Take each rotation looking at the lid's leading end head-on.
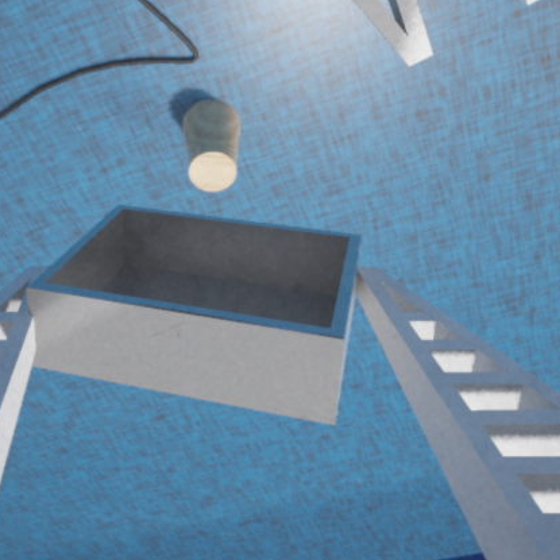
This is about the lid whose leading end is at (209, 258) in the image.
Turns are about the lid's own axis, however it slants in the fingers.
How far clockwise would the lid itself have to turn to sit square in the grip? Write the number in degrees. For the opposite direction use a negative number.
-18
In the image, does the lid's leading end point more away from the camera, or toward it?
Toward
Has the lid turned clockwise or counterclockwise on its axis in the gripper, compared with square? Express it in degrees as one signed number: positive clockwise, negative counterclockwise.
18
